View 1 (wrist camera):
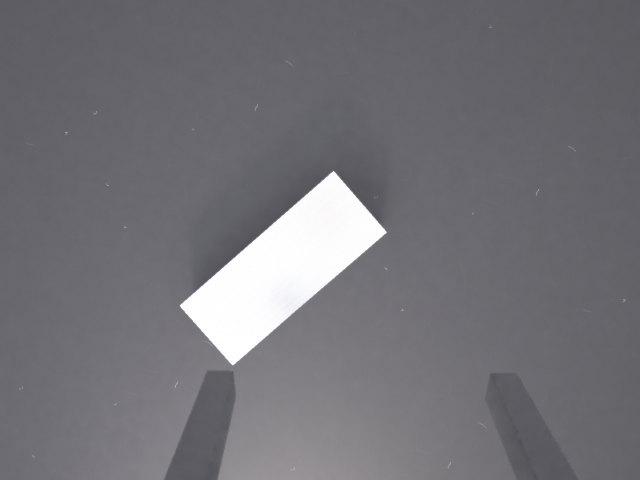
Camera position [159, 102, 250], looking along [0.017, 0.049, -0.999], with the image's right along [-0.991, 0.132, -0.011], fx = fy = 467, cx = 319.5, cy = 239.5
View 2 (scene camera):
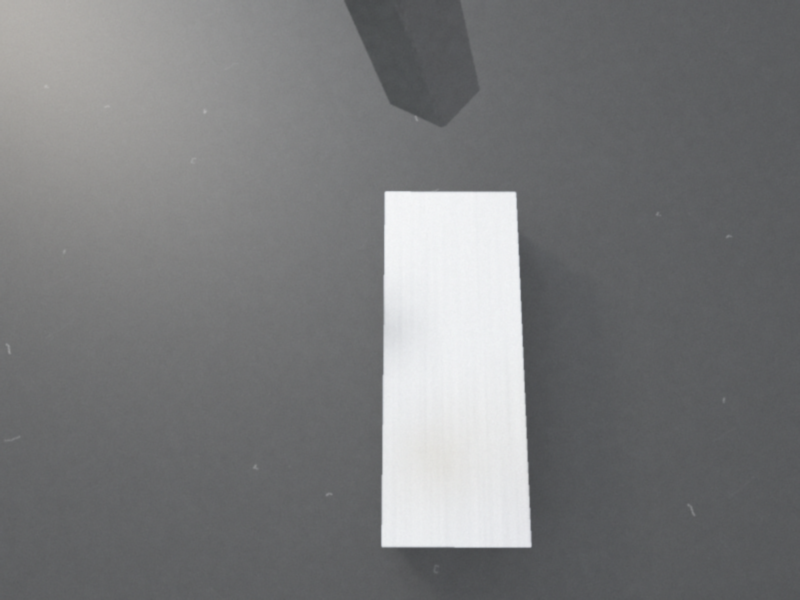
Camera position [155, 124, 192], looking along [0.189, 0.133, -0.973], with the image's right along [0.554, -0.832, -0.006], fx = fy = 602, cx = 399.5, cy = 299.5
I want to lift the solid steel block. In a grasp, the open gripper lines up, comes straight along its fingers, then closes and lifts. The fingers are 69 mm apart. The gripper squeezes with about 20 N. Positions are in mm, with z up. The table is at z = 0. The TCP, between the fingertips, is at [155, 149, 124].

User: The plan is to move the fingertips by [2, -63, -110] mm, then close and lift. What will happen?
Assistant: It slips out as the fingers close.

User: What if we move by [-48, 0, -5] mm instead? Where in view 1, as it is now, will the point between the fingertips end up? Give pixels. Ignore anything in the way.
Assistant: [530, 357]

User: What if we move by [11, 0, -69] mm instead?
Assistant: [321, 329]

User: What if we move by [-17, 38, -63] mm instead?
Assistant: [401, 415]

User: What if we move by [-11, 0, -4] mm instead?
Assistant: [397, 375]

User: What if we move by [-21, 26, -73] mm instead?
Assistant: [402, 376]

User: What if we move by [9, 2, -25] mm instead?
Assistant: [329, 366]
